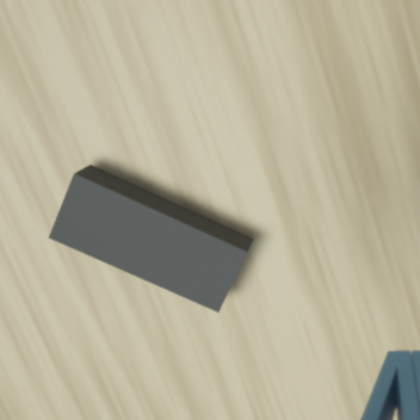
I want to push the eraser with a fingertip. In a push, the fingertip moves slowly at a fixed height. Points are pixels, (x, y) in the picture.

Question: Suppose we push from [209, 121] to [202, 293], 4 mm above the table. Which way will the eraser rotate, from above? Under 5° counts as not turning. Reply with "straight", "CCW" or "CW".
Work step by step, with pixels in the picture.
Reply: In the picture, it goes mostly down.
The center of mass is at [154, 238].
The push's line passes right of the center of mass.
Pushing down, right of the center of mass, turns it clockwise.
Answer: CW
